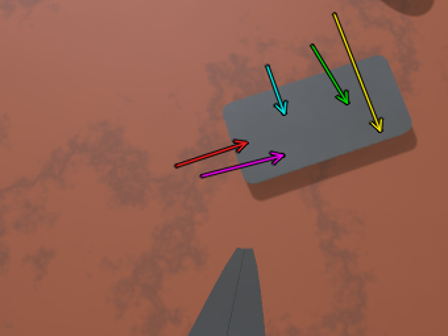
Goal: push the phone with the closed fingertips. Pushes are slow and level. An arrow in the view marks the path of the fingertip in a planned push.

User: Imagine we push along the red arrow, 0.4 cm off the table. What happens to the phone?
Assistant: It slides along with almost no turn.
